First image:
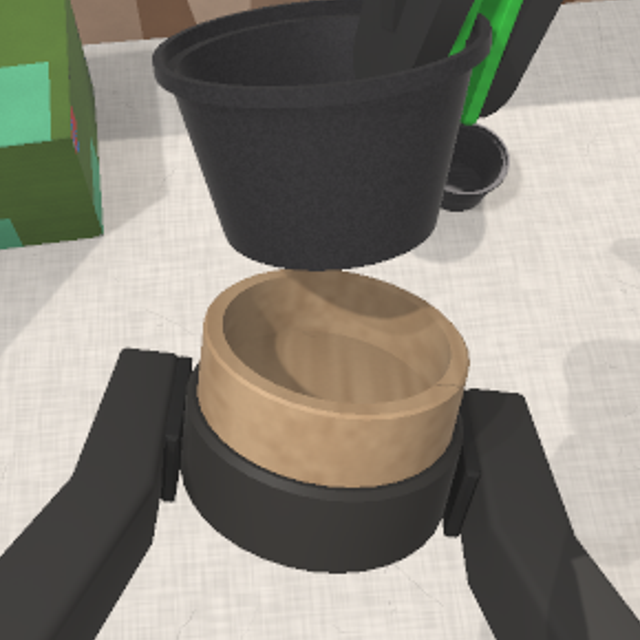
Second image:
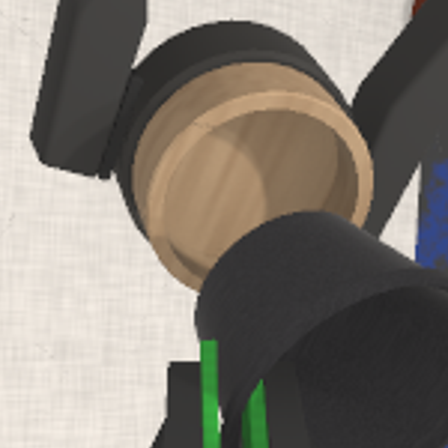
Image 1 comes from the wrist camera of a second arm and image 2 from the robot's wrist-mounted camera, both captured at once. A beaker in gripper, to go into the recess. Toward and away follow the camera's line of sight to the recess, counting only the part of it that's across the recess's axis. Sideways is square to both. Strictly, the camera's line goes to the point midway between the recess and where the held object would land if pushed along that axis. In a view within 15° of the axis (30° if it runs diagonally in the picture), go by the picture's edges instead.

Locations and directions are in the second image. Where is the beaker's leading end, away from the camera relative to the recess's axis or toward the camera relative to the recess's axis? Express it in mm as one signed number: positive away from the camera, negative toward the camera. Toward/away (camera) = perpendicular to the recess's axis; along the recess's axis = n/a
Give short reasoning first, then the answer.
The second image: leading end at (283, 293), recess at (262, 204)
The first image: leading end at (328, 220), recess at (335, 332)
Let g be the gap along the axis, d the offset away from the second image's camera, and s the offset to the right in the second image
s ≈ -3.3 mm
In the second image it looks 12.1 mm out along the axis: 0.55 g + 0.83 d + 0.02 s = 12.1
In the first image it looks 13.9 mm out along the axis: 0.84 g + 0.3 d - 0.45 s = 13.9
Solving: g = 12.5 mm, d = 6.4 mm
Final answer: 6.4
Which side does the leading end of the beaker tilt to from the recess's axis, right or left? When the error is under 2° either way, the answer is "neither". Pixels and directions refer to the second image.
left
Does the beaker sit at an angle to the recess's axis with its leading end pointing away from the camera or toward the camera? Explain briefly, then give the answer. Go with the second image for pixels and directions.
If it were straight, the beaker would be seen about 38° from end-on
It's seen about 47° from end-on
Its back end leans 47 - 38 = 9° away from the camera, so its leading end points toward the camera
Final answer: toward
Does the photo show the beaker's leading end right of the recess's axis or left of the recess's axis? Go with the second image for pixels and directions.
left
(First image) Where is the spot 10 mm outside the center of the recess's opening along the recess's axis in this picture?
(347, 264)
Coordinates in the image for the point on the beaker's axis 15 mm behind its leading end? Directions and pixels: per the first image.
(321, 108)
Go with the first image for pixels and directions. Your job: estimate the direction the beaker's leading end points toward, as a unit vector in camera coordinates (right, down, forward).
[0.12, 0.88, 0.45]
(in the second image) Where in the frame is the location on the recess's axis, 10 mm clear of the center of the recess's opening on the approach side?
(282, 239)
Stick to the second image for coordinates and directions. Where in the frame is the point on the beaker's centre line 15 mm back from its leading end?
(335, 361)
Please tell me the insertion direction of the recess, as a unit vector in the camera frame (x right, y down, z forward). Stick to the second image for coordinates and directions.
[-0.26, -0.60, 0.76]
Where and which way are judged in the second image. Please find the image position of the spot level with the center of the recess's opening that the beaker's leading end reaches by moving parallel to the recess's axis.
(259, 246)
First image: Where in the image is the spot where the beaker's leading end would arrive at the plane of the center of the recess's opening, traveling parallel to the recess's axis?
(315, 303)
